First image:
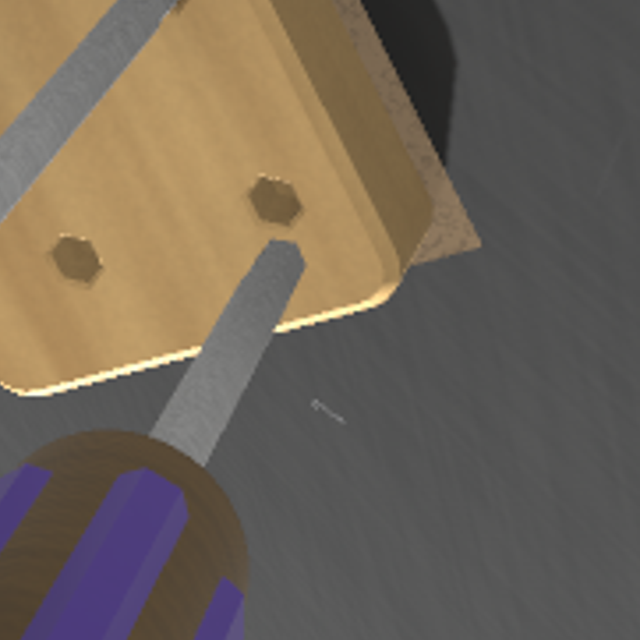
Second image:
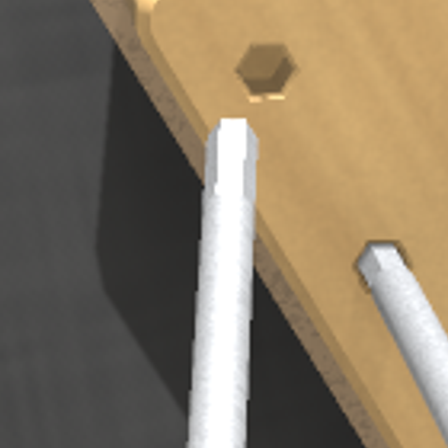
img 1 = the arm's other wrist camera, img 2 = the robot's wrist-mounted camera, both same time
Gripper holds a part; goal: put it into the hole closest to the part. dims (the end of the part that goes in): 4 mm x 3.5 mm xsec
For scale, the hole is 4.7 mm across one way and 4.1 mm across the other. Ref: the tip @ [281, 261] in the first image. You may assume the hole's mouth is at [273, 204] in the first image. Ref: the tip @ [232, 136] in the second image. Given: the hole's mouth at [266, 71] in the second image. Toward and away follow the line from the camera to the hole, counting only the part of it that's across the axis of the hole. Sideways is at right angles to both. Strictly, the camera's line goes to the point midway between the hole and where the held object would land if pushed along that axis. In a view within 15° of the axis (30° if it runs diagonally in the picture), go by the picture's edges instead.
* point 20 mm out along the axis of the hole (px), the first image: [186, 334]
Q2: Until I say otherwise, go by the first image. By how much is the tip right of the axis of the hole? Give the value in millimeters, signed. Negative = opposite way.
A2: 3.1
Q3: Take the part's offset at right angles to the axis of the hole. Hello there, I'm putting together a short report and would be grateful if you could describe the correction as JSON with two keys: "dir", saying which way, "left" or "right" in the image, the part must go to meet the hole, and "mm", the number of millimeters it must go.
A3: {"dir": "left", "mm": 3.1}
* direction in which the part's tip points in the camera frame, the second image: [-0.05, -0.61, 0.79]
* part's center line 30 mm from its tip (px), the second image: [219, 383]
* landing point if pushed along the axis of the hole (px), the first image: [324, 194]
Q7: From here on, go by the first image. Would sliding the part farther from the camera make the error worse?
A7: No
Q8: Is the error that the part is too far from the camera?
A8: No
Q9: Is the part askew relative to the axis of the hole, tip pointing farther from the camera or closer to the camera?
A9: farther
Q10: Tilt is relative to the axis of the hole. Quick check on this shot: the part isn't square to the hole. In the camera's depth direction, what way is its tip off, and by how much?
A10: Away from the camera, 20°
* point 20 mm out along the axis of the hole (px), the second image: [306, 148]
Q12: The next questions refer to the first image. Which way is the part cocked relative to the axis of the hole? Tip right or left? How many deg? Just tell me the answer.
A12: left, 1°
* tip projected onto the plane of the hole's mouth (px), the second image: [214, 95]
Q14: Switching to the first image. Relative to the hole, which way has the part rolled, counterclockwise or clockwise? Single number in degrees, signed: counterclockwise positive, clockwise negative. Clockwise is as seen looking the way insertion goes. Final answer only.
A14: 0
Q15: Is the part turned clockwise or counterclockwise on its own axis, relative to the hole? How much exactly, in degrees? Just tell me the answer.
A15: 0°
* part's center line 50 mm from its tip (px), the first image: [166, 469]
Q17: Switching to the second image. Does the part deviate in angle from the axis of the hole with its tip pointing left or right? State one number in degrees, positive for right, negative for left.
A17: 16
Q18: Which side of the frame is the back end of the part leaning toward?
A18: Left
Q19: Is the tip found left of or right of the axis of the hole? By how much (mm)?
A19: left, 4.8 mm
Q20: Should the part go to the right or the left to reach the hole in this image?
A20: The right
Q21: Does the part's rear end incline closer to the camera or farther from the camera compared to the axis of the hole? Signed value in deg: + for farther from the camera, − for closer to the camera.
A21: 12
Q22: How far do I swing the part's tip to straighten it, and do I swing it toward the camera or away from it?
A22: 12°, away from the camera
